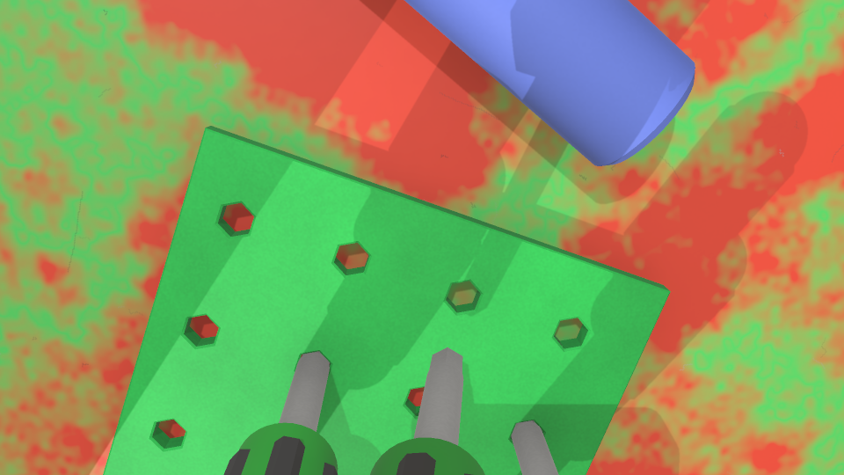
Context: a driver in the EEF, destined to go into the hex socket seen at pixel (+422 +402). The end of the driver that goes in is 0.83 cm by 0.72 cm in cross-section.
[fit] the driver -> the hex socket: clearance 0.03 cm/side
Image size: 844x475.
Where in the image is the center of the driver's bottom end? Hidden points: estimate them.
(447, 363)
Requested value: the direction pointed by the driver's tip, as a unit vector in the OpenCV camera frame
[0.09, -0.20, 0.98]
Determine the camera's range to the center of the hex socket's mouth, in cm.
20.0 cm
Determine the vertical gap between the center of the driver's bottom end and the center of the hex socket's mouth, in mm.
14 mm
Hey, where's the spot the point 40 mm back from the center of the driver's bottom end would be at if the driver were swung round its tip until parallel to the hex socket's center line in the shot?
(461, 450)
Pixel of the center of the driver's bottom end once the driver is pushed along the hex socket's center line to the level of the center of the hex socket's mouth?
(443, 340)
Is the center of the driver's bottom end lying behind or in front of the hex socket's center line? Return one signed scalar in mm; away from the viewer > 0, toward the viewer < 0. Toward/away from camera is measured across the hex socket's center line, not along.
-17
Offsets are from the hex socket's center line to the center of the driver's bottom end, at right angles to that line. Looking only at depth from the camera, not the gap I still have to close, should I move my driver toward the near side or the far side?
Toward the far side.
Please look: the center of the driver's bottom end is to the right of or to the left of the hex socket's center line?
Right
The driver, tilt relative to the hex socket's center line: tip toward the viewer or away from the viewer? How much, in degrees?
Away, 3°
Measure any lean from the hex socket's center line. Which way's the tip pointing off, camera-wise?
Away from the camera.
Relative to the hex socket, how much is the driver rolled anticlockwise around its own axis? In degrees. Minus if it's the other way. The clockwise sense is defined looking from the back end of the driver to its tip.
19
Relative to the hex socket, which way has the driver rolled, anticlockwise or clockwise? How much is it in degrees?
Anticlockwise, 19°
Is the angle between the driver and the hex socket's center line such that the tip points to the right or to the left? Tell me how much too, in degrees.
Right, 7°
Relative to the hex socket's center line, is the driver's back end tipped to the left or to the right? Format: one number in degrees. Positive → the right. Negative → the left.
-7
